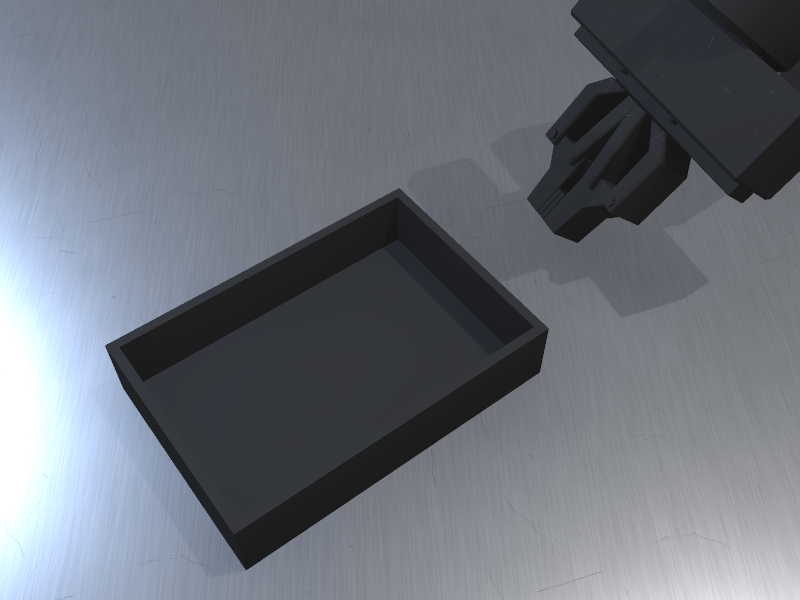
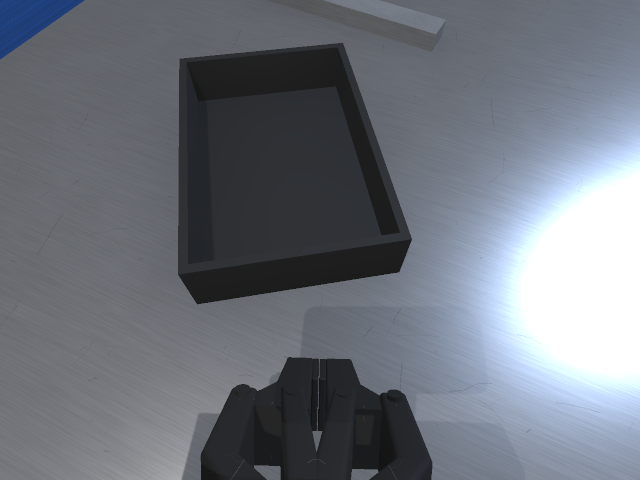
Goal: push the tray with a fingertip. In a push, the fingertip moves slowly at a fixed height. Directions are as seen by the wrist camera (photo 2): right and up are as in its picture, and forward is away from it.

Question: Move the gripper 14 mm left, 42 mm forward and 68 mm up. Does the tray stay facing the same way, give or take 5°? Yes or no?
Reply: Yes
